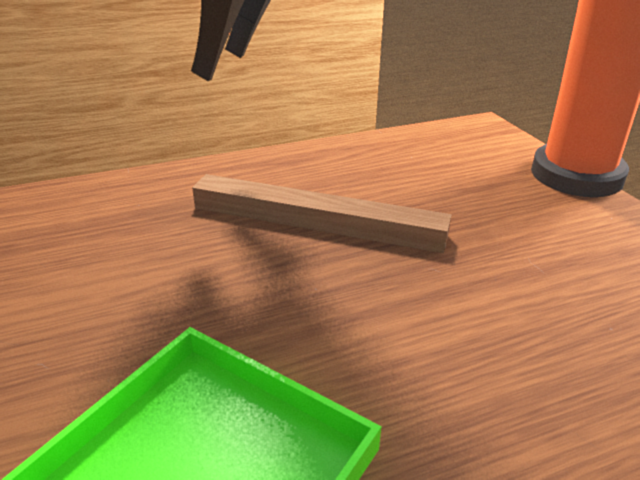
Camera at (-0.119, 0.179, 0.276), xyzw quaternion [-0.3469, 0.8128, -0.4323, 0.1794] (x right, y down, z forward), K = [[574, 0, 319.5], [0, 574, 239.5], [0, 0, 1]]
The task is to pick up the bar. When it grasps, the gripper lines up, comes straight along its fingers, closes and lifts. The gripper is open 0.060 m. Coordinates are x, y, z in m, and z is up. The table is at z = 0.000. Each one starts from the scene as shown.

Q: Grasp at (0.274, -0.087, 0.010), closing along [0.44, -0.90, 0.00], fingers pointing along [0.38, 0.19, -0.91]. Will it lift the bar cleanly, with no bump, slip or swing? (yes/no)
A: yes

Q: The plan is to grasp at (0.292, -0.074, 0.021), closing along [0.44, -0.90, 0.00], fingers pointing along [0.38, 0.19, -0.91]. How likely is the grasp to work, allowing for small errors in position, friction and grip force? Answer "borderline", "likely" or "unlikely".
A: likely

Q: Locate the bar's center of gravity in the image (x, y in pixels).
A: (317, 211)

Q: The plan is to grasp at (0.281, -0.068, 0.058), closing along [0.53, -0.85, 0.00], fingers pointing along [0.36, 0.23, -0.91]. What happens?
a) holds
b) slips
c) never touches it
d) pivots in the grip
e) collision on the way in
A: c

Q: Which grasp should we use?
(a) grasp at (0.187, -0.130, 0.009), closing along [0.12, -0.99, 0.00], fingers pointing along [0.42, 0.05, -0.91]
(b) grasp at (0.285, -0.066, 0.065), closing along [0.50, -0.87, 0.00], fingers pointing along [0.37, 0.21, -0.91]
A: (a)
